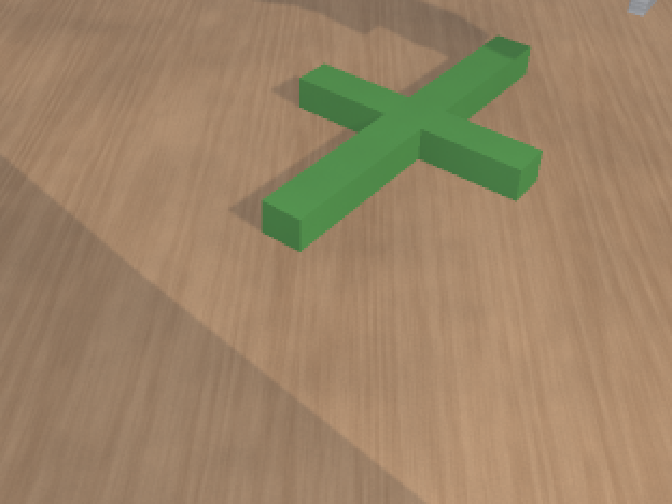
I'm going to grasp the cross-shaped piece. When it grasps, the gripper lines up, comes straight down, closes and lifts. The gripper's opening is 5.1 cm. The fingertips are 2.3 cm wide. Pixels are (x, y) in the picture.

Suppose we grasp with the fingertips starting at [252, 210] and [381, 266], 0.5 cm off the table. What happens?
It's held firmly, and lifts cleanly.
